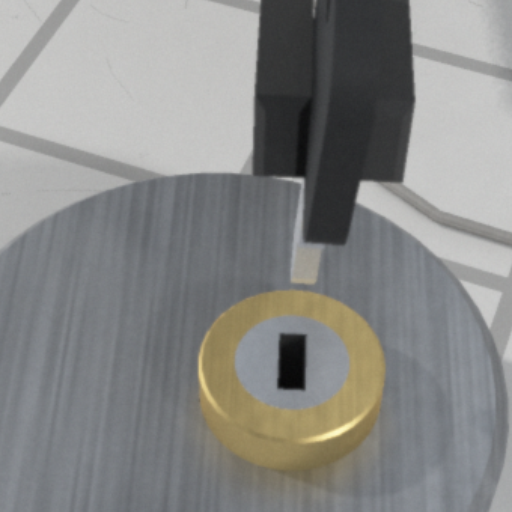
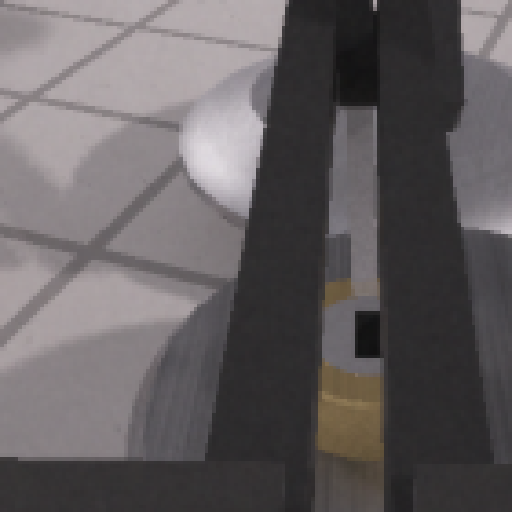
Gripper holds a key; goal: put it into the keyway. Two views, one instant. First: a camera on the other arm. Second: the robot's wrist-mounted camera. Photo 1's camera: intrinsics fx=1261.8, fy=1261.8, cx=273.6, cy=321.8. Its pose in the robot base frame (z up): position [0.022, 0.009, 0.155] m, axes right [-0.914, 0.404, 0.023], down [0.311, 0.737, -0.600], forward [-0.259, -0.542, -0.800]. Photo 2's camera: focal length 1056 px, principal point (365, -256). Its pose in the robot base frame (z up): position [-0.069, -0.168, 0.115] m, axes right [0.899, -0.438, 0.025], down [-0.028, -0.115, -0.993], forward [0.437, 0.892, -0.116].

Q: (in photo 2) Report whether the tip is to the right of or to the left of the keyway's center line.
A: Left

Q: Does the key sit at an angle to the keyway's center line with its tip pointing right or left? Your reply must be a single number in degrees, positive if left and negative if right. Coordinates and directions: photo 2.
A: -3

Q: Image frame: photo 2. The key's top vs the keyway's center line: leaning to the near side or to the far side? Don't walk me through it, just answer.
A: Far side

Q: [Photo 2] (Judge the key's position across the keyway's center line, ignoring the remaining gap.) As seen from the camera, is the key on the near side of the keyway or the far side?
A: near

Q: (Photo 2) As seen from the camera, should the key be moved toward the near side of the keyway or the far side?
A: far
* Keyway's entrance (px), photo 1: (292, 361)
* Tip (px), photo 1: (302, 274)
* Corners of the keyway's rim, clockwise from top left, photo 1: (279, 333), (306, 334), (305, 390), (276, 389)
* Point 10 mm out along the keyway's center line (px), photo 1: (295, 309)
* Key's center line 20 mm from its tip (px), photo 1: (320, 171)
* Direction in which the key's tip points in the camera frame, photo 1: [-0.07, 0.49, 0.87]
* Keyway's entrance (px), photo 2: (369, 334)
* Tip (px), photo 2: (365, 291)
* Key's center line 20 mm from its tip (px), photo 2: (359, 107)
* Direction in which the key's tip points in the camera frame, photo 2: [0.03, 1.00, -0.01]
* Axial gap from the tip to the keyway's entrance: 9.2 mm
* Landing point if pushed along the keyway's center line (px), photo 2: (363, 369)
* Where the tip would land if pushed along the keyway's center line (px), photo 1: (299, 322)

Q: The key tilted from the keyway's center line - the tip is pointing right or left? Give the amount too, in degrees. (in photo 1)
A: 3° left

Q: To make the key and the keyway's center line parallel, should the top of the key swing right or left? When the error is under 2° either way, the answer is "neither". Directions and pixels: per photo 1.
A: Left
